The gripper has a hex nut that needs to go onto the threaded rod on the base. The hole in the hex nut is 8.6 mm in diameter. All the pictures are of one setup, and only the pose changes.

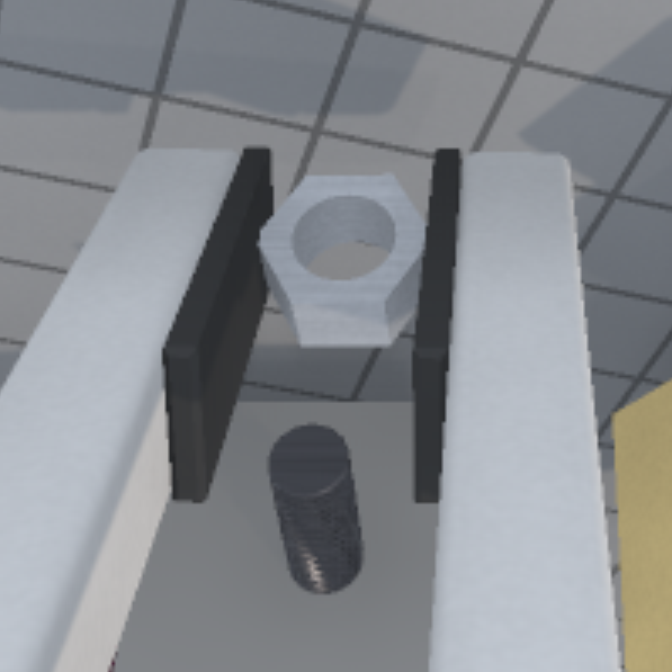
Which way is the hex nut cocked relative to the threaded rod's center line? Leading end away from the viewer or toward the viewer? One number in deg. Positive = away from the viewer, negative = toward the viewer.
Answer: 2

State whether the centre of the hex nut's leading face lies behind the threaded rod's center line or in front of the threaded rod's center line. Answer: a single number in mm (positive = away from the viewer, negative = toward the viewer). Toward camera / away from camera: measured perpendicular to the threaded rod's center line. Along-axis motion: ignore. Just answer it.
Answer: 2.3

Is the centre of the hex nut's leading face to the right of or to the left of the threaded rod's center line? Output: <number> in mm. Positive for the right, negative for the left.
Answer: 6.2
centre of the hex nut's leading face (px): (351, 282)
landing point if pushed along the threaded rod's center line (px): (369, 425)
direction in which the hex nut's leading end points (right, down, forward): [0.00, 0.68, 0.73]

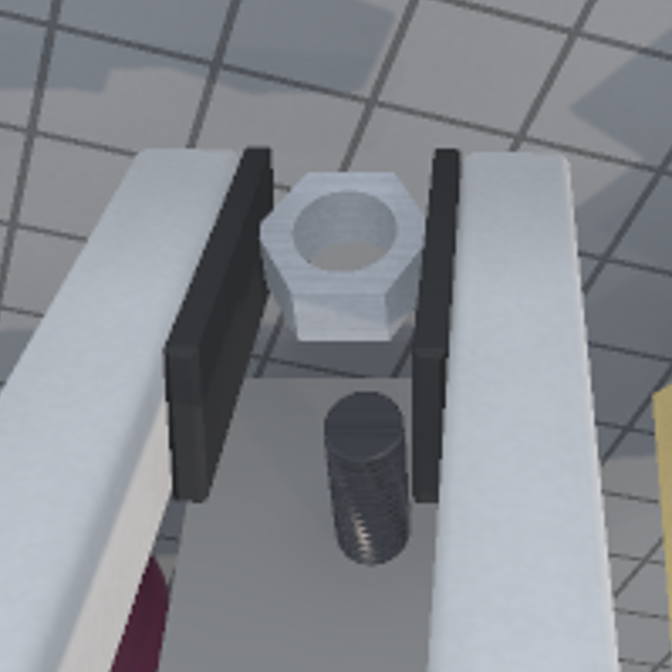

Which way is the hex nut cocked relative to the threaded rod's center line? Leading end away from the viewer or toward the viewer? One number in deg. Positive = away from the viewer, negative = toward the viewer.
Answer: 0

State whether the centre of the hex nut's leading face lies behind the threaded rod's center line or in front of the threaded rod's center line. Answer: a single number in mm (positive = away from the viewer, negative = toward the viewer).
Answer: 0.0

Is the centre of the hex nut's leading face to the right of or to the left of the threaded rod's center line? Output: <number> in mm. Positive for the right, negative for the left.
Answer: 0.0
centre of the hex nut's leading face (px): (349, 281)
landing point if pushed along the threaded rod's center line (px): (363, 424)
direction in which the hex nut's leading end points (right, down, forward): [-0.03, 0.73, 0.69]

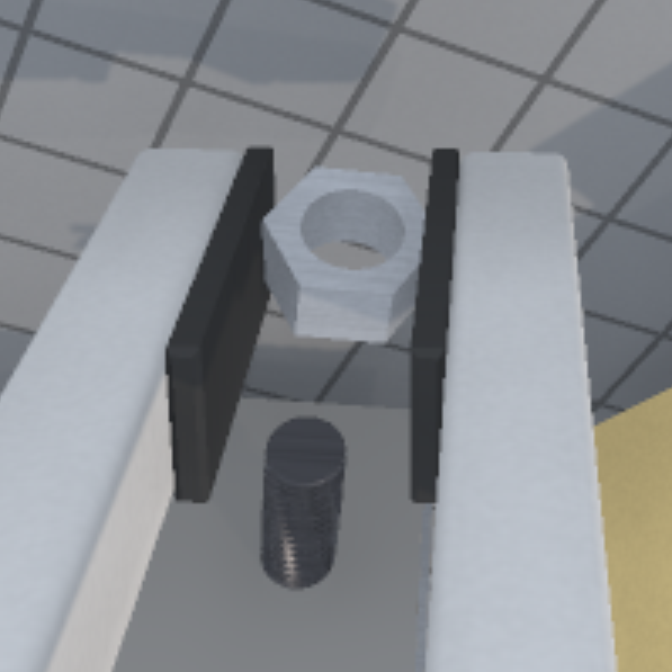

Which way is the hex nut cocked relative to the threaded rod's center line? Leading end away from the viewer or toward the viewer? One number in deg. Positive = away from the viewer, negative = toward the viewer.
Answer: -1

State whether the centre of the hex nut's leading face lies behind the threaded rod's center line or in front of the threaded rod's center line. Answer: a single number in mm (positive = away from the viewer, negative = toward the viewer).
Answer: 0.4

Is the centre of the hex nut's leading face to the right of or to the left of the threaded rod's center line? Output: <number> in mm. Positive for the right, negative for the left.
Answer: 2.4
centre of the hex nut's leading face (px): (345, 280)
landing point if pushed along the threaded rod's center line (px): (330, 446)
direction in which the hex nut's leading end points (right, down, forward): [-0.17, 0.73, 0.66]

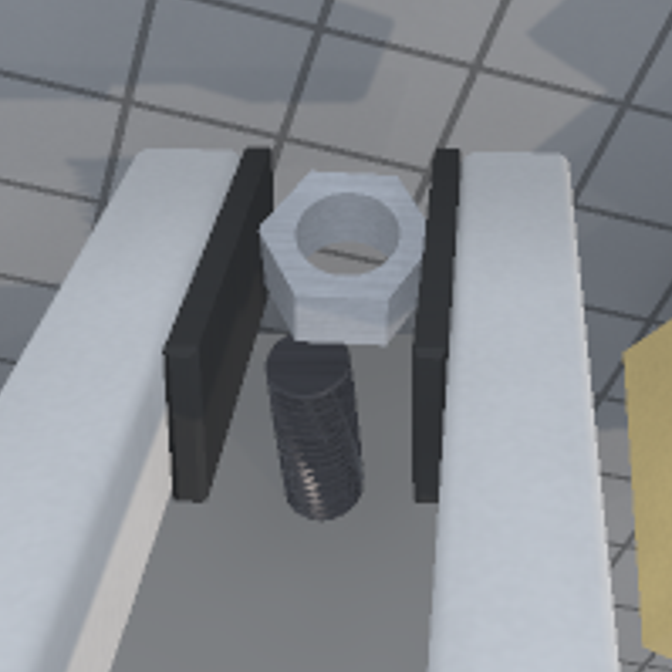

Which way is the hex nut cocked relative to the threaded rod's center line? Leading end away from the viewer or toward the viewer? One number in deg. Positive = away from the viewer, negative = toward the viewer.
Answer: 4

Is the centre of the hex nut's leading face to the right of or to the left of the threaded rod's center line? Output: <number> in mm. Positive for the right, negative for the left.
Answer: 4.3
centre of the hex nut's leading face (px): (347, 281)
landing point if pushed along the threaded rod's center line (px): (355, 361)
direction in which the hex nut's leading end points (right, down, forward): [-0.10, 0.71, 0.70]

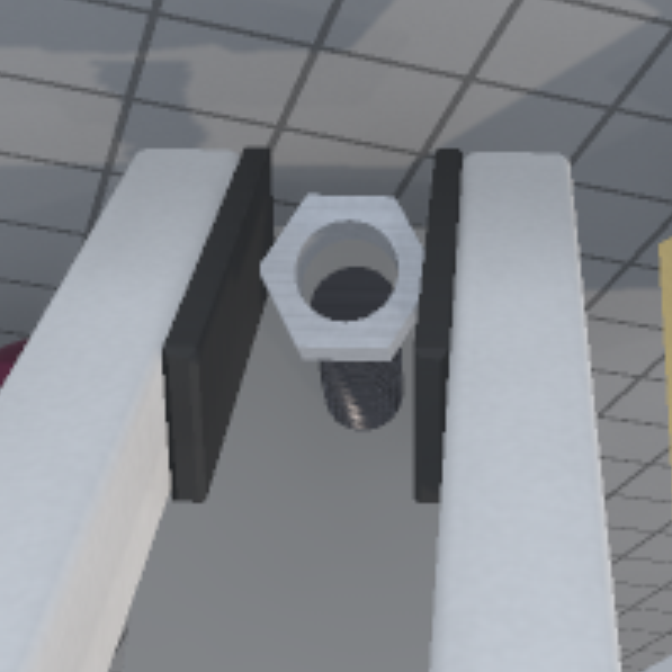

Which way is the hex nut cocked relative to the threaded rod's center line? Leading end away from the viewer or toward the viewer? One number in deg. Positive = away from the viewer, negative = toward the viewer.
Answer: 14

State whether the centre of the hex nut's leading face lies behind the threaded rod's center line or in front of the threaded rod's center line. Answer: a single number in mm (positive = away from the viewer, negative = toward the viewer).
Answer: 0.1

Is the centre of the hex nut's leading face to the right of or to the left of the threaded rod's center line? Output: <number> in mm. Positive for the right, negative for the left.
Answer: 0.0
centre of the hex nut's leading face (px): (351, 287)
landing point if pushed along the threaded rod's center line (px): (353, 303)
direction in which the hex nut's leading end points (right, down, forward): [-0.06, 0.37, 0.93]

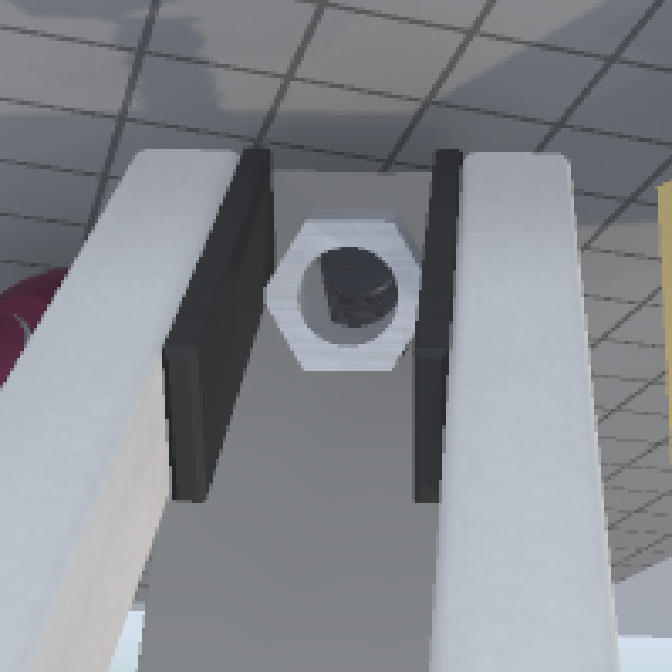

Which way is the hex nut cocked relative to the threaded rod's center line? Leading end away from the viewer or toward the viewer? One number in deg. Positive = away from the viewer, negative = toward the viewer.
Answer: 34

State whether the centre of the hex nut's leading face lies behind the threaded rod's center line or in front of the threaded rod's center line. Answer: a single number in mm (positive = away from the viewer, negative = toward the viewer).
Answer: -3.7

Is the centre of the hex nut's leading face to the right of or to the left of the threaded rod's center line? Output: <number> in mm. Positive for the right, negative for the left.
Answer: -0.9
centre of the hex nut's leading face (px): (354, 279)
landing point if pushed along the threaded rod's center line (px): (357, 295)
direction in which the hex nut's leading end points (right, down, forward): [-0.04, -0.05, 1.00]

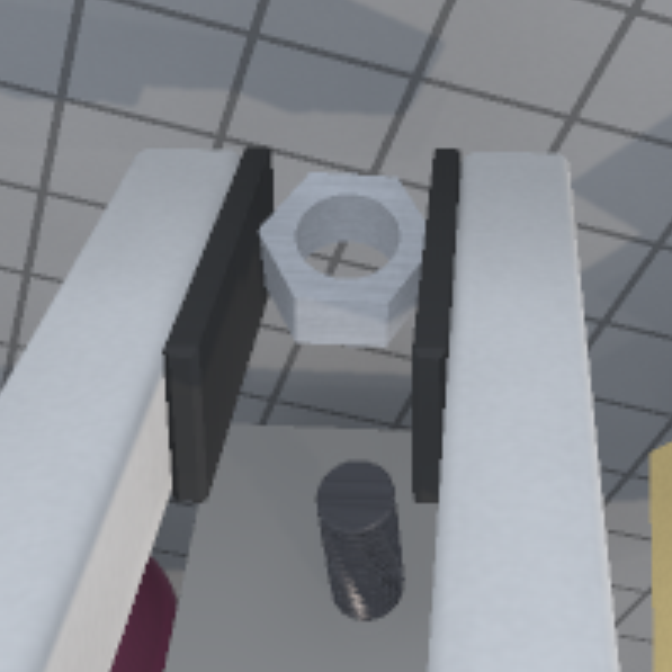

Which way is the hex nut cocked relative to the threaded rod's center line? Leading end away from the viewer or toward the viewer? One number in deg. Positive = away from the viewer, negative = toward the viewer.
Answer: 2

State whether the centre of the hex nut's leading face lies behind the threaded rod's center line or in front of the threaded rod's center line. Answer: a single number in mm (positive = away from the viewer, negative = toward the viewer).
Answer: 3.7

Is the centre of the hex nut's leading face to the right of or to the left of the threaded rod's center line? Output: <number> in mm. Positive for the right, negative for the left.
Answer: 1.8
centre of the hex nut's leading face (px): (346, 282)
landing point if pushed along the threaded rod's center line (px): (368, 458)
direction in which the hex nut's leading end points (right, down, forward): [-0.11, 0.69, 0.72]

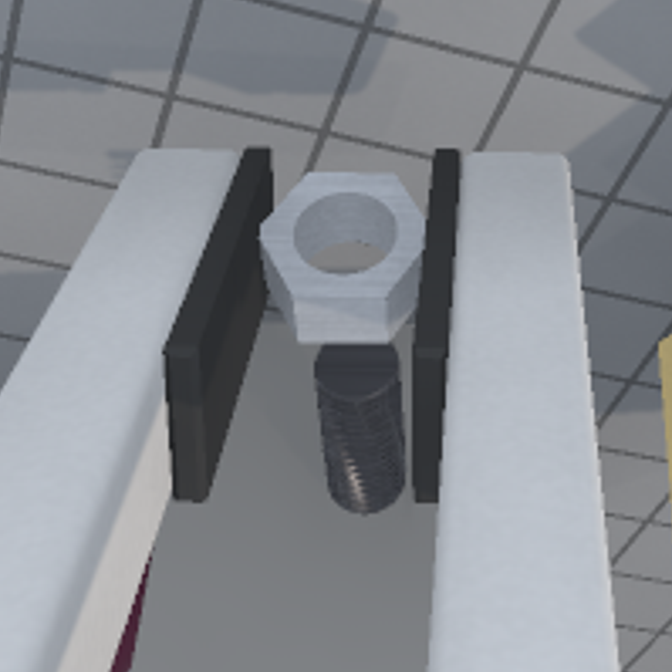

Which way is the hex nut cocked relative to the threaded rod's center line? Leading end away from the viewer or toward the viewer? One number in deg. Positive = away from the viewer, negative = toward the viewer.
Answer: 1

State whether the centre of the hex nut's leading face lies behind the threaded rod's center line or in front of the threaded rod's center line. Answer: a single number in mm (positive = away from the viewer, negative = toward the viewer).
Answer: 0.3

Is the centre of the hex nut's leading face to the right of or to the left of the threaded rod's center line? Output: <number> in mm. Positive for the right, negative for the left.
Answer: 0.0
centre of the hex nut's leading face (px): (349, 281)
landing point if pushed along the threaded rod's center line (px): (356, 360)
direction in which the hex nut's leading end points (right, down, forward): [-0.04, 0.71, 0.70]
